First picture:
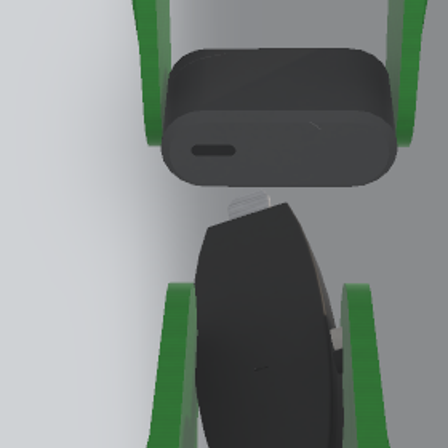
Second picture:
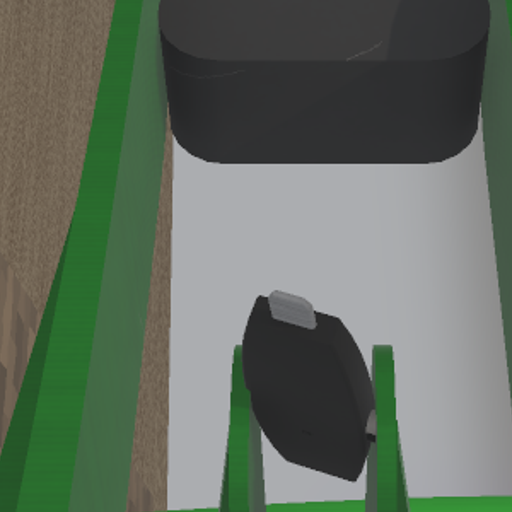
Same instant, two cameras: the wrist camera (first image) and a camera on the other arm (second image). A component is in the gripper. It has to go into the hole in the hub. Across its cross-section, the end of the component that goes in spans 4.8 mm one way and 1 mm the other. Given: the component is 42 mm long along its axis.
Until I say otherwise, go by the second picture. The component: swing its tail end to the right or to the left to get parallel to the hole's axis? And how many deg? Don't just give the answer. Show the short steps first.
Tip at (289, 297)
30 mm back along its center line: (315, 419)
If it were straight, that would be at (293, 436)
The difference has a component of 22.9 px to the right
At about 8.72 px/mm, that's 22.9 / 8.72 = 2.6 mm
Its tail end leans asin(2.6 / 30) = 5° that way, so its tip points to the left
=> Left, 5°

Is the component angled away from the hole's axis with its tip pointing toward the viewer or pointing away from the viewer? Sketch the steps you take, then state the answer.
Tip at (289, 297)
30 mm back along its center line: (315, 419)
If it were straight, that would be at (293, 436)
The difference has a component of 14.5 px away from the viewer
At about 8.19 px/mm, that's 14.5 / 8.19 = 1.8 mm
Its tail end leans asin(1.8 / 30) = 3° that way, so its tip points toward the viewer
=> Toward

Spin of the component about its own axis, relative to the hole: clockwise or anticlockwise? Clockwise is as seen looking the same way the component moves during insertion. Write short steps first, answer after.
Across its tip, its midline runs from (273, 292) to (305, 301)
Matched to the hole, that would run from (271, 297) to (306, 296)
So it's rolled about 19° anticlockwise
=> Anticlockwise

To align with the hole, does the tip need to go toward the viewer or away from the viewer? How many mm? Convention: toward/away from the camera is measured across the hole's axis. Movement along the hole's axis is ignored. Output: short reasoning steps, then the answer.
The second picture: tip at (289, 297), hole at (239, 126)
The first picture: tip at (248, 196), hole at (213, 150)
Let g be the gap along the axis, d the offset away from the second picture's camera, and s the offset to the right in the second picture
s ≈ 4.1 mm
In the second picture it looks 17.3 mm out along the axis: 0.61 g - 0.8 d + 0.02 s = 17.3
In the first picture it looks 4.7 mm out along the axis: 0.55 g + 0.83 d = 4.7
Solving: g = 19.1 mm, d = -7.0 mm
=> Away, 7.0 mm

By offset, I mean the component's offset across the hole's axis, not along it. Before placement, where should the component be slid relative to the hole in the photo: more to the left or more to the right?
It should be slid more to the left.

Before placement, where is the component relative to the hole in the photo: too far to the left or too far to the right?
It's too far to the right.

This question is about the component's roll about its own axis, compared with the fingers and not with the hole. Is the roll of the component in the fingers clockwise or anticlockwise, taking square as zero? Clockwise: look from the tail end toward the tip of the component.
Anticlockwise
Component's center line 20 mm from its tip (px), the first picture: (262, 323)
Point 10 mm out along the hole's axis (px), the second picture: (243, 188)
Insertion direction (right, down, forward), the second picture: [0.00, -0.70, -0.71]
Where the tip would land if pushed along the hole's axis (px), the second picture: (285, 186)
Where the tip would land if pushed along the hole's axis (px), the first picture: (250, 103)

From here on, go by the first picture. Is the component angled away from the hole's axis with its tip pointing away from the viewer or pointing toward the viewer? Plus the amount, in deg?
Toward, 3°

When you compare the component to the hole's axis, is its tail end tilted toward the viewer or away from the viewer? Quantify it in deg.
Away, 3°
